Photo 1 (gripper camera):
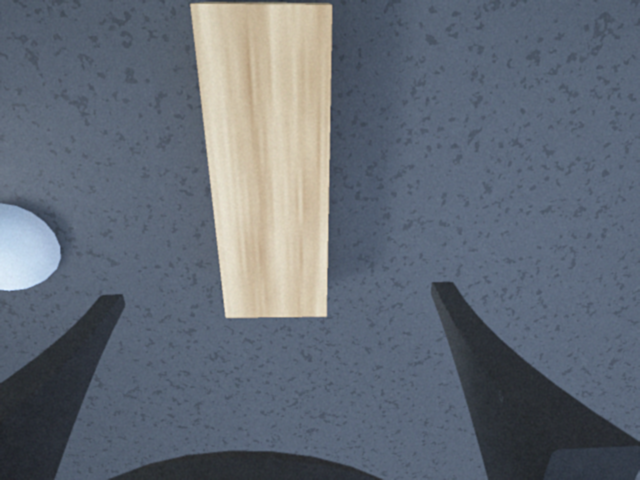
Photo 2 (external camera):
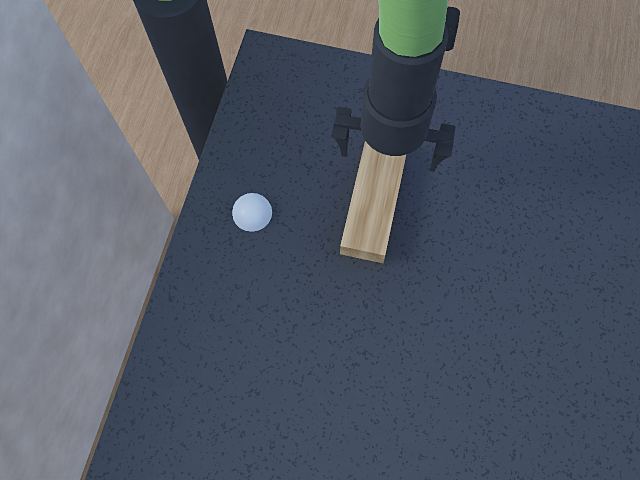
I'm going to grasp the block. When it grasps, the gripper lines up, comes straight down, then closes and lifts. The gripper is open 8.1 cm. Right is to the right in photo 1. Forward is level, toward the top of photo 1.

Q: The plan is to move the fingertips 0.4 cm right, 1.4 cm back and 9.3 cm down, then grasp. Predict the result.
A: It's held firmly, and lifts cleanly.
